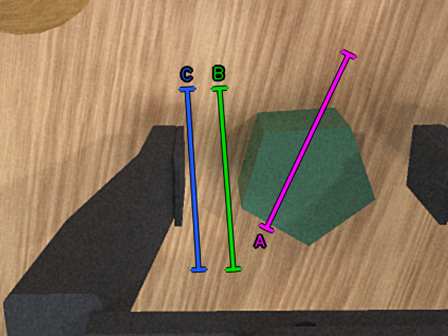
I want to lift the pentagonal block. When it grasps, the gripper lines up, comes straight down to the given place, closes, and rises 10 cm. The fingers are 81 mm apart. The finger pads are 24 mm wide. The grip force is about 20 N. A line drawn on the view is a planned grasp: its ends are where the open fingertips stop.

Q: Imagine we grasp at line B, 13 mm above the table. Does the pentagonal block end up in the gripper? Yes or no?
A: No
